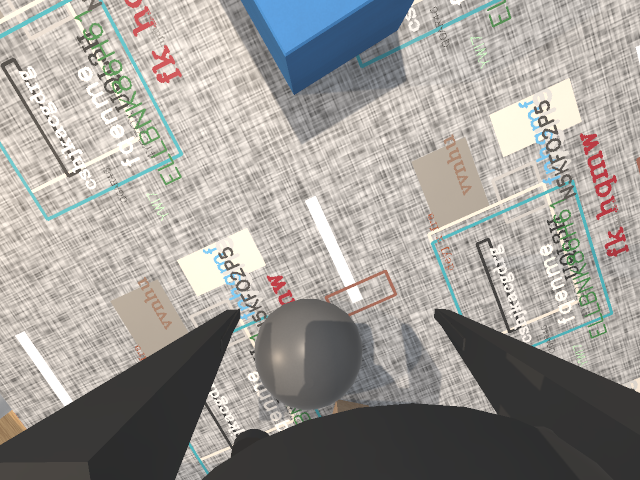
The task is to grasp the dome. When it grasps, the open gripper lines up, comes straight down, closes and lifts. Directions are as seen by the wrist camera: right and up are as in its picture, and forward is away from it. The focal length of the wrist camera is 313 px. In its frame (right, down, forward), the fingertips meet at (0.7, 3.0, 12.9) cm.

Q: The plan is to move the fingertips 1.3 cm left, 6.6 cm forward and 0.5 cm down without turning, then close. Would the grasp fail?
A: Yes

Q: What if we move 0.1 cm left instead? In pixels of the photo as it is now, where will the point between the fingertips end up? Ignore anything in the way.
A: (335, 313)

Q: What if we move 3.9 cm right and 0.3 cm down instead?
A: (432, 319)

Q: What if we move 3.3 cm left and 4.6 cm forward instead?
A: (274, 294)

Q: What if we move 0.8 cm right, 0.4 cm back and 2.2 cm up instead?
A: (359, 260)
